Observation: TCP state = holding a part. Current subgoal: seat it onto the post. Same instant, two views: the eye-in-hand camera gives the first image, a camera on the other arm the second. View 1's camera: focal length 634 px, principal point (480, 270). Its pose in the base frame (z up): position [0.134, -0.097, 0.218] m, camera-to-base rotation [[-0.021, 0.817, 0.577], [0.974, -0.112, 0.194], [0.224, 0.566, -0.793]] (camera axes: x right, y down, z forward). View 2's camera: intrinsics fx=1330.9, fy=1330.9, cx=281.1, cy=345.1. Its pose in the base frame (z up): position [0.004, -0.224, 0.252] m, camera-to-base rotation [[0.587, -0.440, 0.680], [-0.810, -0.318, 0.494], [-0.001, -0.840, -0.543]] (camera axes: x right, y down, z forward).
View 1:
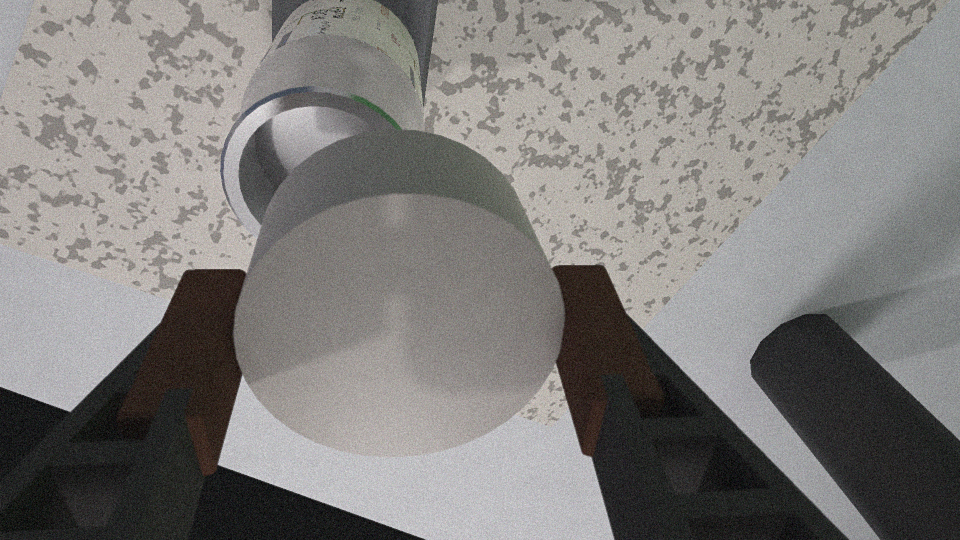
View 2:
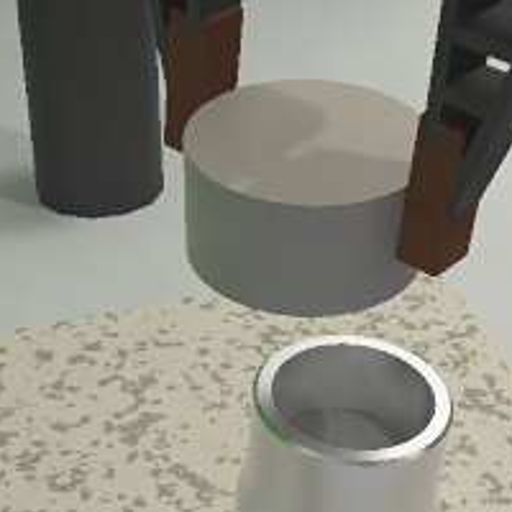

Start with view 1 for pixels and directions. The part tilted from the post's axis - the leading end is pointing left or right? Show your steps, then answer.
Leading end at (399, 257)
20 mm back along its center line: (404, 322)
If it were straight, that would be at (399, 327)
The difference has a component of 4.3 px right
At about 6.46 px/mm, that's 4.3 / 6.46 = 0.7 mm
Its rear end leans asin(0.7 / 20) = 2° that way, so its leading end points left
Final answer: left
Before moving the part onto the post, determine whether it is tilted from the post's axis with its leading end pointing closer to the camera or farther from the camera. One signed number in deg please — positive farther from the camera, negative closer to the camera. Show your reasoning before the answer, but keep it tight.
If it were straight, the part would be seen about 33° from end-on
It's seen about 30° from end-on
Its rear end leans 33 - 30 = 3° closer to the camera, so its leading end points farther from the camera
Final answer: 3
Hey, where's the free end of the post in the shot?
(323, 184)
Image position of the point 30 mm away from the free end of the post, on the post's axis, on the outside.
(306, 260)
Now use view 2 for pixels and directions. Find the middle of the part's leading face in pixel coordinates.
(305, 246)
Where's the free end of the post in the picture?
(353, 394)
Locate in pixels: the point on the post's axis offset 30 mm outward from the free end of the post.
(371, 278)
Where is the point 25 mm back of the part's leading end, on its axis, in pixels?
(309, 137)
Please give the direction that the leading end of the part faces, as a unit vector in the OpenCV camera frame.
[-0.03, 0.78, 0.62]
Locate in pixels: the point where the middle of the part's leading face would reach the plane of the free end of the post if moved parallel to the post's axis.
(292, 361)
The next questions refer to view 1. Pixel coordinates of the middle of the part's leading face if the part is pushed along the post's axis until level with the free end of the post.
(398, 183)
